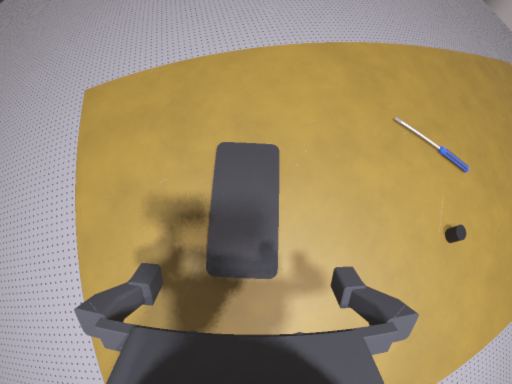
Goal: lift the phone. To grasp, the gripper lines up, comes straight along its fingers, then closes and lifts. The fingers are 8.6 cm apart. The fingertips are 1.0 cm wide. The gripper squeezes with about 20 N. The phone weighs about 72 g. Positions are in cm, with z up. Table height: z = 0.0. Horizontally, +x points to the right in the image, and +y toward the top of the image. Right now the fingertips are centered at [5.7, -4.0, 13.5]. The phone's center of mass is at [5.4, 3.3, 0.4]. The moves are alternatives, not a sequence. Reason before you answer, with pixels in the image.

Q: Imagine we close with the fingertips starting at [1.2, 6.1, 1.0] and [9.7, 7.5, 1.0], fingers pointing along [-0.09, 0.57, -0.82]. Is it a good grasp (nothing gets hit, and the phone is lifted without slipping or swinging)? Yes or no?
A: Open fingertips: [205, 179] and [284, 168]
Their height above the table: 1.0 cm
Way in: clear.
The fingers overlap it by 0.2 cm from their tips.
Width at the pads: 7.2 cm
Once gripped, the pads press on it about 15° from head-on.
Weight: about 72 g
Center of mass: [244, 206]
The pads can hold that.
Answer: Yes

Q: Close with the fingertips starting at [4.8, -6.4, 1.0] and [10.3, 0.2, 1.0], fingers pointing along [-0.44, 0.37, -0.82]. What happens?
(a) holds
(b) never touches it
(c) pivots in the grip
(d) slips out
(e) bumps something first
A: Open fingertips: [238, 302] and [294, 235]
Their height above the table: 1.0 cm
Way in: clear.
The fingers overlap it by 0.2 cm from their tips.
They meet a corner or a slope.
That's too steep for friction to hold.
Answer: d

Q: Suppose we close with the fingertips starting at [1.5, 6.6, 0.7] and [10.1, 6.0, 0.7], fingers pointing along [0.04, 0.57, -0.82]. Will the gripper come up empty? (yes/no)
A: Open fingertips: [209, 176] and [289, 182]
Their height above the table: 0.7 cm
Way in: clear.
The fingers overlap it by 0.6 cm from their tips.
Width at the pads: 7.0 cm
Once gripped, the pads press on it head-on.
Weight: about 72 g
Center of mass: [244, 206]
The pads can hold that.
Answer: no

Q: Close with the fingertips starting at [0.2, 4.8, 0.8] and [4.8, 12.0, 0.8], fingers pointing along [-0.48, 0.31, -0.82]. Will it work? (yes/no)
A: Open fingertips: [195, 191] and [240, 132]
Their height above the table: 0.8 cm
Way in: clear.
The fingers overlap it by 0.4 cm from their tips.
They meet a corner or a slope.
That's too steep for friction to hold.
Answer: no

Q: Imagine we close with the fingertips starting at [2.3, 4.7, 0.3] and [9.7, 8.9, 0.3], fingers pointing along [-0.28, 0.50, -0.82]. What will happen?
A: Open fingertips: [215, 194] and [284, 159]
Their height above the table: 0.3 cm
Way in: a finger hits the phone at [211, 205].
Answer: A finger hits the phone on the way in.
